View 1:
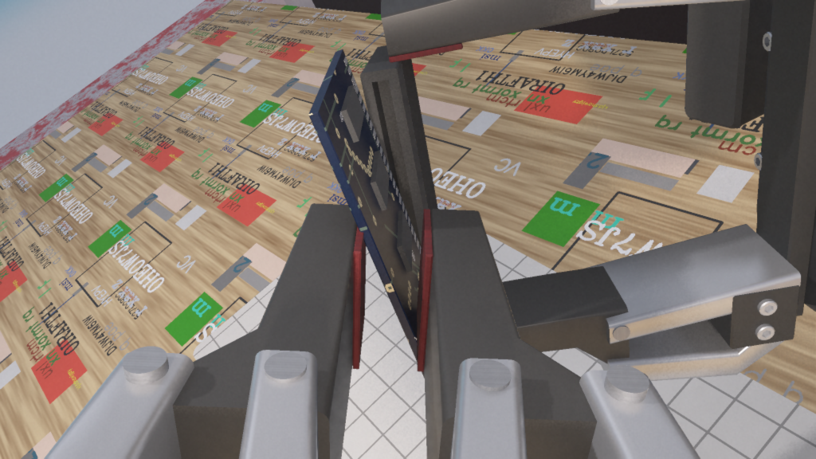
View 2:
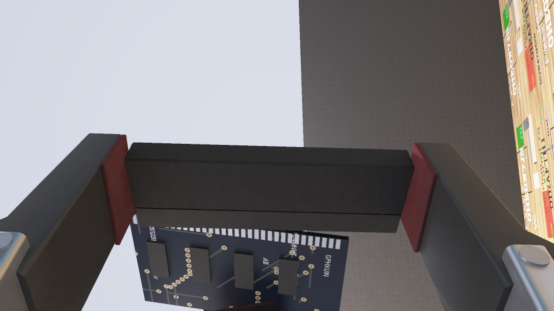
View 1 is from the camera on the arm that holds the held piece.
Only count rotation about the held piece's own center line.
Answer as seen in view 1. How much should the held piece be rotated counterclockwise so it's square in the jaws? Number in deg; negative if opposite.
-22
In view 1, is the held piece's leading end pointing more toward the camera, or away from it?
away
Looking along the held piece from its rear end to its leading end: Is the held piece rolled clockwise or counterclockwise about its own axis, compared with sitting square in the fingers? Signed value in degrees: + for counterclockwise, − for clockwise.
22
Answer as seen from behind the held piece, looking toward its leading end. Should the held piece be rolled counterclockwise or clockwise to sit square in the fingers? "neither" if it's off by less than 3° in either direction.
clockwise
